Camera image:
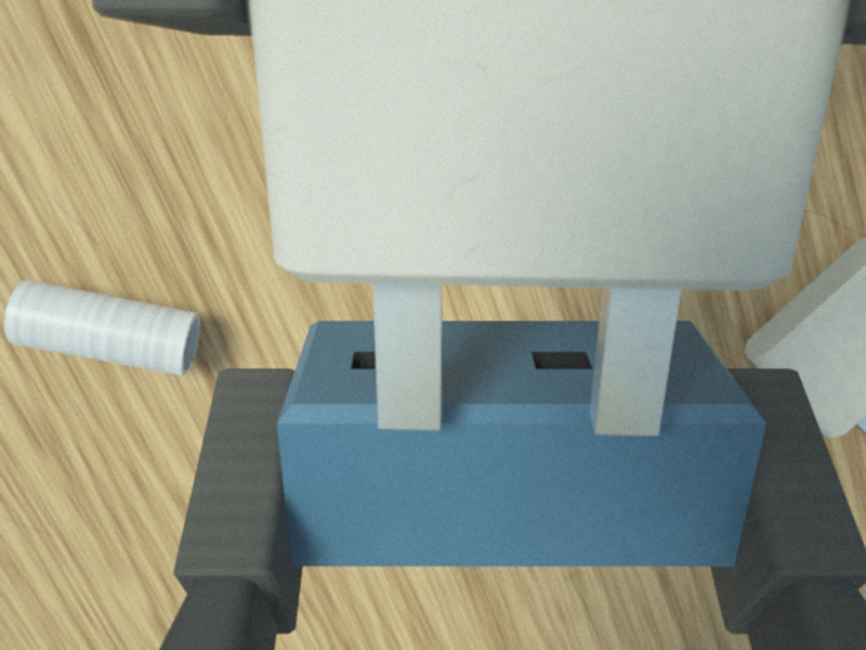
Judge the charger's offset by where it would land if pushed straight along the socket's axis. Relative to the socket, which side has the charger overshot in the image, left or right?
Right
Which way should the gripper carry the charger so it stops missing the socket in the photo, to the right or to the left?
It should carry it to the left.
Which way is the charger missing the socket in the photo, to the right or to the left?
It's missing it to the right.
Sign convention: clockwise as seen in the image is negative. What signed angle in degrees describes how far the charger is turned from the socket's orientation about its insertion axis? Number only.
-2.7
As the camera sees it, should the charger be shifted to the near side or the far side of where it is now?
the far side
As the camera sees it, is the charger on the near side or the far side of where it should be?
the near side
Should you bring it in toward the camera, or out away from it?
Out away from it
